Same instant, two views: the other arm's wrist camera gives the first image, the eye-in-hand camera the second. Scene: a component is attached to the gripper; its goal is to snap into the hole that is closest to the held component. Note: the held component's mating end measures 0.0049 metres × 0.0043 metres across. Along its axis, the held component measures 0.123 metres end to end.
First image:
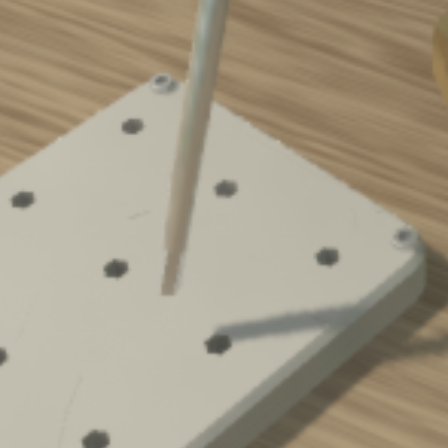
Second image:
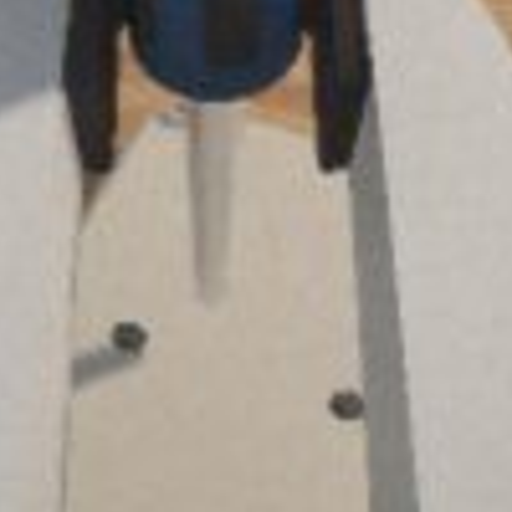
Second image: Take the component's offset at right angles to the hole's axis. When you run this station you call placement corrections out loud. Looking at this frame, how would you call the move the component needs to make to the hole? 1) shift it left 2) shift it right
1

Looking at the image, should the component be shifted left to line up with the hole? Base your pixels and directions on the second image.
Yes

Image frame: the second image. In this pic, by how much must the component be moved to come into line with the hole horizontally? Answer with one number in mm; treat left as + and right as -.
+8.7 mm

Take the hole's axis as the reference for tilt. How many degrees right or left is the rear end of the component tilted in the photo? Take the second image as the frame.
4.6° left.

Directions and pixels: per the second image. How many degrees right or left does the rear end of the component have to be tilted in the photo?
4.6° right.

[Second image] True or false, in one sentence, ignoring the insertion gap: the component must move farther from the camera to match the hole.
False, it must not move farther from the camera.

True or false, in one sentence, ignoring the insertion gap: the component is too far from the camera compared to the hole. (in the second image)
True, it is too far from the camera.

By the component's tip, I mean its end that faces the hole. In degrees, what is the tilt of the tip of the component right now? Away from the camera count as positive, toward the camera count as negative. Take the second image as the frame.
+18.2°

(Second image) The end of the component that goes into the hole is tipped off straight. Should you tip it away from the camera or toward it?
toward

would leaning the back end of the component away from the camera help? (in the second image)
yes
